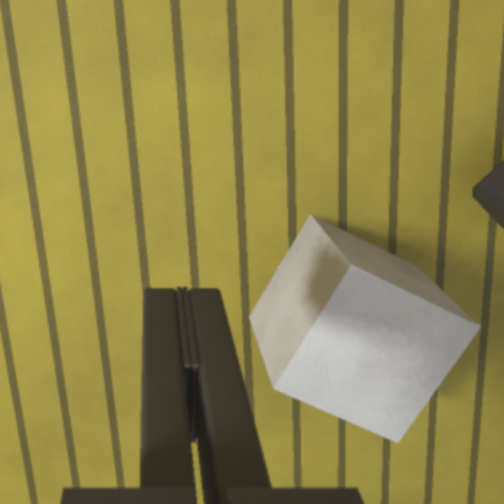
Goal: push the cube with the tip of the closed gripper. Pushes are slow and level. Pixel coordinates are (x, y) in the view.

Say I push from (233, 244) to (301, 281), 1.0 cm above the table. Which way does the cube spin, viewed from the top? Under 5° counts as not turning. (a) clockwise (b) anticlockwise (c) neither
c
